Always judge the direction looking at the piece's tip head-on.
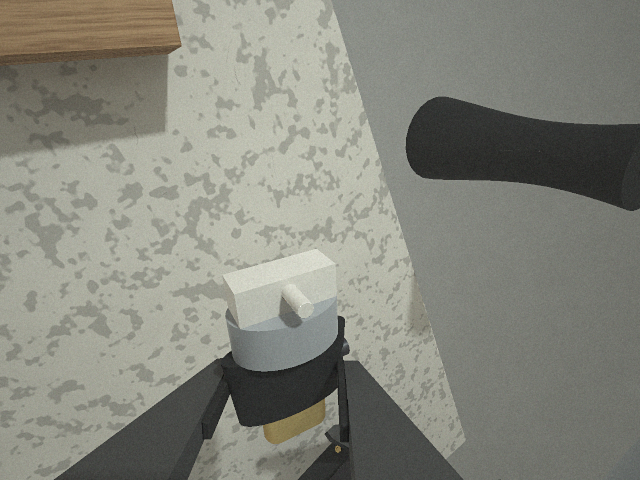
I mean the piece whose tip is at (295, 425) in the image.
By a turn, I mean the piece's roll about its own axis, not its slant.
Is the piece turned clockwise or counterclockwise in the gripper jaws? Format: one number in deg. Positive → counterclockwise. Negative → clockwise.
-29
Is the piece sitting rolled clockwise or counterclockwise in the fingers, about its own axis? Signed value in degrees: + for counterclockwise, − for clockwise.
-29
